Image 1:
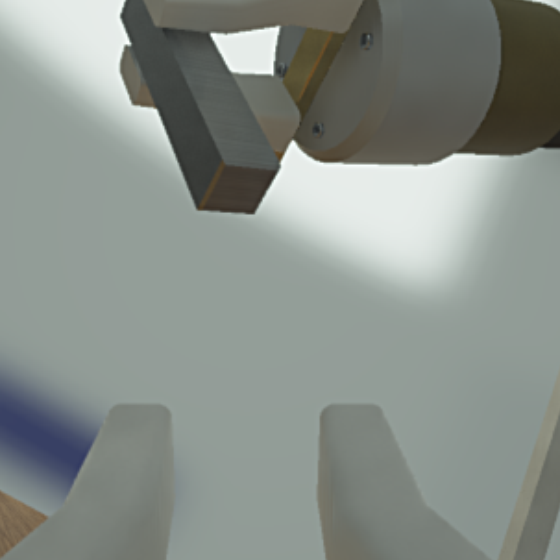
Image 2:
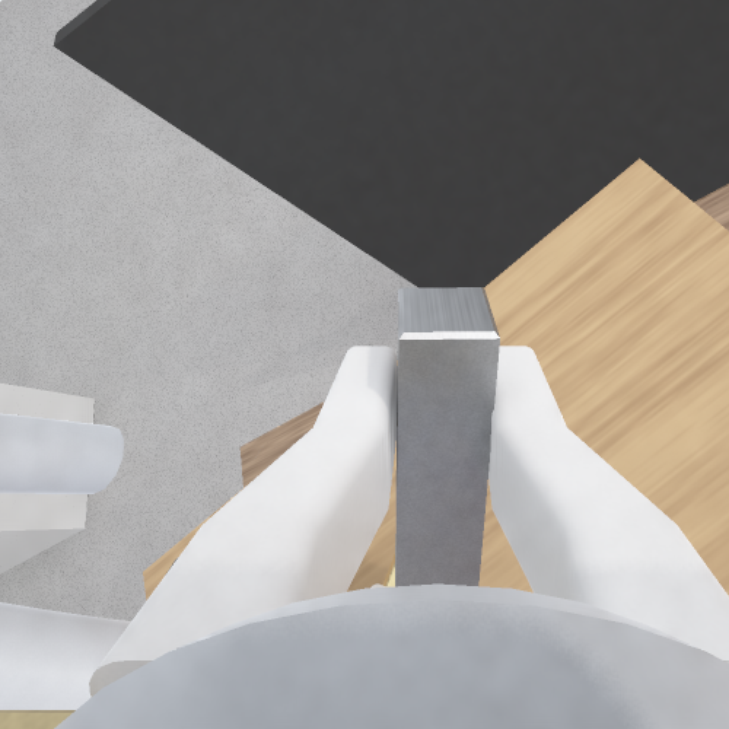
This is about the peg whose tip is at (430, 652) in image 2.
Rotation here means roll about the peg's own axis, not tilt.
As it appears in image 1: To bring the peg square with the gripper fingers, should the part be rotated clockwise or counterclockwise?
counterclockwise
